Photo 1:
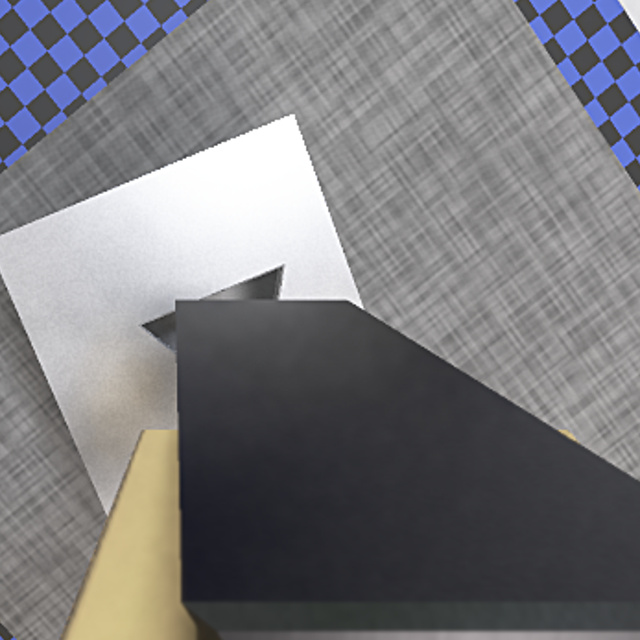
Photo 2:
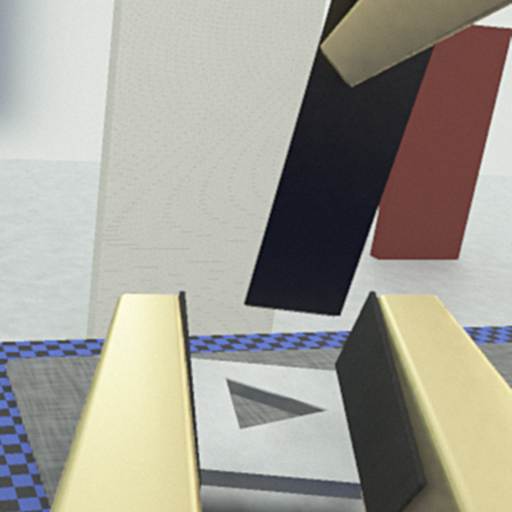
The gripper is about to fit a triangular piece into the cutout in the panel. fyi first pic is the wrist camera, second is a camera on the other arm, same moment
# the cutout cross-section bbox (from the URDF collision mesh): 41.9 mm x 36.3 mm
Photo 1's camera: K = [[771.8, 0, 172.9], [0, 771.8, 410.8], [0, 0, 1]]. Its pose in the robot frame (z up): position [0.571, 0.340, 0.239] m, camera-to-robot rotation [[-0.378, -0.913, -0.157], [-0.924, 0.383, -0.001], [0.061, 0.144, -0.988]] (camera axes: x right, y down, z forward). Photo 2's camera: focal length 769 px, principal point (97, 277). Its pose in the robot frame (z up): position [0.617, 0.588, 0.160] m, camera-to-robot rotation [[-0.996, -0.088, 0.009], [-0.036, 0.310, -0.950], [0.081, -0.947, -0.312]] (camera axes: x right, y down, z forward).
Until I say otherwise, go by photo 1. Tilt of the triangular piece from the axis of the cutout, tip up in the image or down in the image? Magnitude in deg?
up, 8 degrees

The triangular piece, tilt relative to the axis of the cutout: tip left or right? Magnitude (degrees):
right, 3 degrees

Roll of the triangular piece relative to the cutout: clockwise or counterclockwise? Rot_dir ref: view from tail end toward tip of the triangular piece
clockwise

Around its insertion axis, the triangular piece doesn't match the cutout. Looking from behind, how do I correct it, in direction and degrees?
Counter-clockwise by 22°
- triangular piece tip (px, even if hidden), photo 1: (258, 346)
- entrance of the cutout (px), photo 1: (228, 337)
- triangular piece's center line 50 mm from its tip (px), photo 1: (292, 407)
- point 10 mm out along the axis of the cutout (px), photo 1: (233, 338)
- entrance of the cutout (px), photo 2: (264, 404)
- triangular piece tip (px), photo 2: (282, 299)
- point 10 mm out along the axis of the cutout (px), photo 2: (268, 380)
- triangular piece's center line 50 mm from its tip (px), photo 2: (322, 171)
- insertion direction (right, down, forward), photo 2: [-0.08, 0.95, 0.31]
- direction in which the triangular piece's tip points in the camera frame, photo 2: [-0.17, 0.90, 0.41]
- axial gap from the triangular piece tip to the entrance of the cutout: 43 mm
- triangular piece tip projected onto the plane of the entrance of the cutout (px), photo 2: (265, 403)
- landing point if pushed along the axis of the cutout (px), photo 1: (232, 337)
